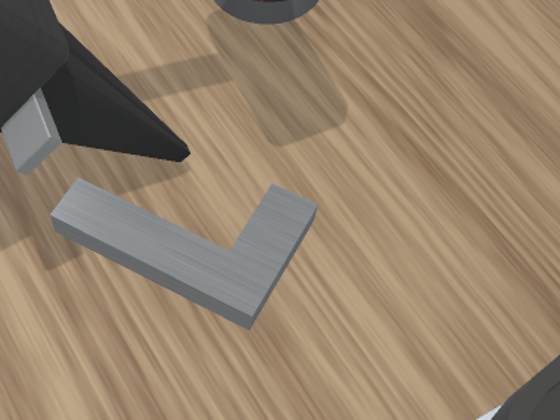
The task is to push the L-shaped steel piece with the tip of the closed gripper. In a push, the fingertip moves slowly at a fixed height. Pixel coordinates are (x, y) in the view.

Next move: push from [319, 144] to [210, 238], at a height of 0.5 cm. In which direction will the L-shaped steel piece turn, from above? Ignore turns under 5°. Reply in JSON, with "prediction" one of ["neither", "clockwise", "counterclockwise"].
{"prediction": "neither"}
